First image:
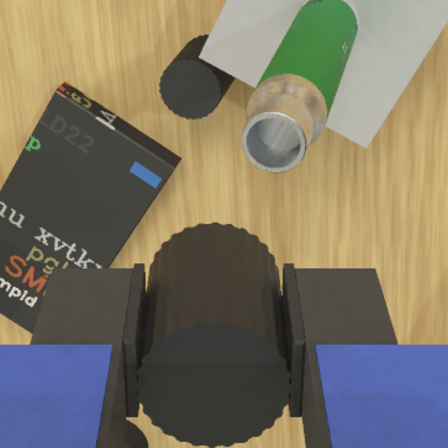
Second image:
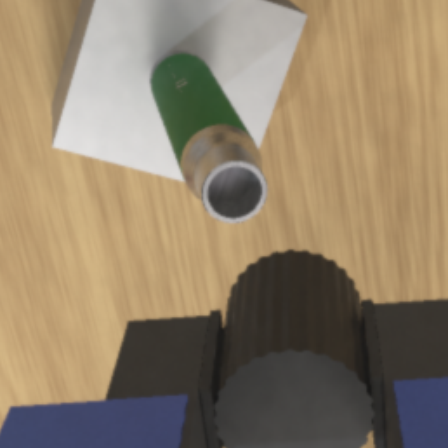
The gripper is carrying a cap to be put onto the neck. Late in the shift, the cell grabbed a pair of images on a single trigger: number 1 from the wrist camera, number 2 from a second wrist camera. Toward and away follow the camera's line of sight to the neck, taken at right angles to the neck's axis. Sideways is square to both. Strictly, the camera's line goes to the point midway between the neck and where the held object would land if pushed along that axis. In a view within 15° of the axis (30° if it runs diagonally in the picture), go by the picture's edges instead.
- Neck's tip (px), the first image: [273, 143]
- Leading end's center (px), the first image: [213, 279]
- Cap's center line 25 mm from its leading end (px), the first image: [213, 386]
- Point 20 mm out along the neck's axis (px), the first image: [252, 189]
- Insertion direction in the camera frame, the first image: [0.24, -0.44, 0.87]
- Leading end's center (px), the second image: [294, 309]
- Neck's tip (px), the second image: [235, 192]
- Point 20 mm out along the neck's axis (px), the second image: [255, 235]
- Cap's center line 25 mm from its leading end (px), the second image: [294, 416]
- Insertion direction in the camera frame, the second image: [-0.23, -0.39, 0.89]
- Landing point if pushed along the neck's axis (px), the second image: [234, 187]
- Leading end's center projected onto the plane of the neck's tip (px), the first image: [272, 148]

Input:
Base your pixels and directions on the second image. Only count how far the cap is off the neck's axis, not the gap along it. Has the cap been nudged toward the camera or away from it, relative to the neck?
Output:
Toward it

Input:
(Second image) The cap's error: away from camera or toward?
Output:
Toward the camera.

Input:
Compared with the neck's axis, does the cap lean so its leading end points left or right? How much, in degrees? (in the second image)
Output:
Right, 13°

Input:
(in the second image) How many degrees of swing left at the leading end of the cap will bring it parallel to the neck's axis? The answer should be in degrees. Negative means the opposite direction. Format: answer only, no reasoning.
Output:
13

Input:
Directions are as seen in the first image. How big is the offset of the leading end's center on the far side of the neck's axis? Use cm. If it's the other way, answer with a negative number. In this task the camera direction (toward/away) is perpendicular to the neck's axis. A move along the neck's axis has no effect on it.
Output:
0.10
